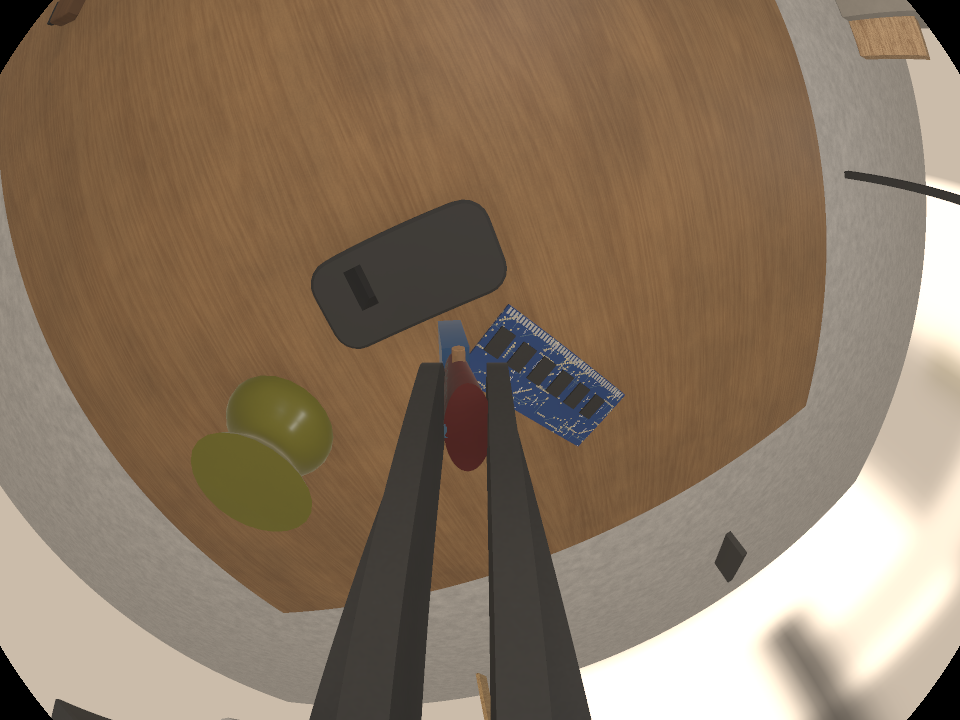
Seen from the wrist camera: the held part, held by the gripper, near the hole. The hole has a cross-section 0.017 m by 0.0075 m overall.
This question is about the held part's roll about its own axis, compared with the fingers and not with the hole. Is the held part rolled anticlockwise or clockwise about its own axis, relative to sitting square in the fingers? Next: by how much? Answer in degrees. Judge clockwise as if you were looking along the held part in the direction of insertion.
0°

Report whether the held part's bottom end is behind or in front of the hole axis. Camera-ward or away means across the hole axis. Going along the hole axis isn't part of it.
behind

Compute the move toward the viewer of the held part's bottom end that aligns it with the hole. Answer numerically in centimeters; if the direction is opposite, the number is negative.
0.5

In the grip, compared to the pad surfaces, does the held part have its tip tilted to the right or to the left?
left

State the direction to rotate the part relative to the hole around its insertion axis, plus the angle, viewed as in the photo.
counterclockwise, 21°

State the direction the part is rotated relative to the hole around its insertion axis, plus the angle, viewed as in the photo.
clockwise, 21°
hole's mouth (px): [361, 287]
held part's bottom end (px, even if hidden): [449, 344]
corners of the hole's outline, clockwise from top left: [343, 272], [359, 264], [379, 303], [362, 311]
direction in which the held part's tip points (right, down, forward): [-0.16, -0.42, 0.90]
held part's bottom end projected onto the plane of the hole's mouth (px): [443, 316]
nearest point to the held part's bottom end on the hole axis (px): [345, 309]
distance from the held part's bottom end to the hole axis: 3.5 cm
